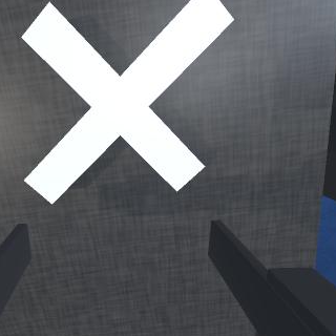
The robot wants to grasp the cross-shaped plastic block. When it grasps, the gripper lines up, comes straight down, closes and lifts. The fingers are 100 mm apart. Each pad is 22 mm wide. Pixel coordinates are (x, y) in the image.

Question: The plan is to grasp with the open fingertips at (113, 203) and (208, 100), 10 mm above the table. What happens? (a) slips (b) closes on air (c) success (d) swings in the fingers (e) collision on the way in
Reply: c
